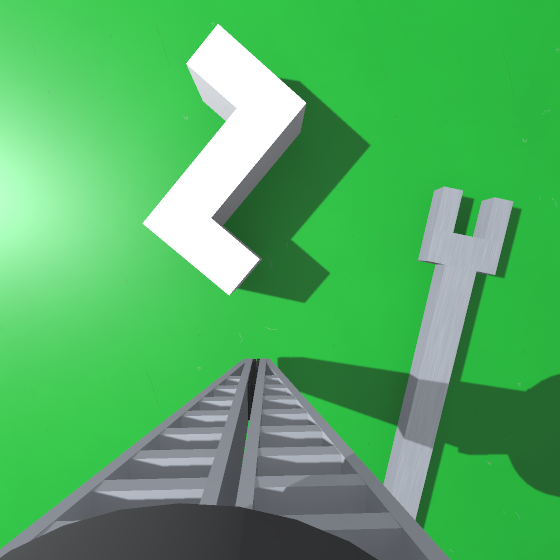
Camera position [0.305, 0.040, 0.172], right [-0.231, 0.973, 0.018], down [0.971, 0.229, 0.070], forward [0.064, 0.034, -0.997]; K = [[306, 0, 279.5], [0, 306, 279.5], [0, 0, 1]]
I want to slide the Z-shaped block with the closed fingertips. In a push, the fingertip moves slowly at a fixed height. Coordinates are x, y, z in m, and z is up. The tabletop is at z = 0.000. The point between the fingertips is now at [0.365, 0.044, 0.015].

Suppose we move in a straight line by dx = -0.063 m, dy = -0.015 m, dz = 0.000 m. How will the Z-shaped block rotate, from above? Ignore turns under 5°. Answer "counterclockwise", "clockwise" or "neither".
neither

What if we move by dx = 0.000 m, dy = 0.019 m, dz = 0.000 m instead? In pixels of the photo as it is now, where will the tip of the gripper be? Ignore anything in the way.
[292, 381]
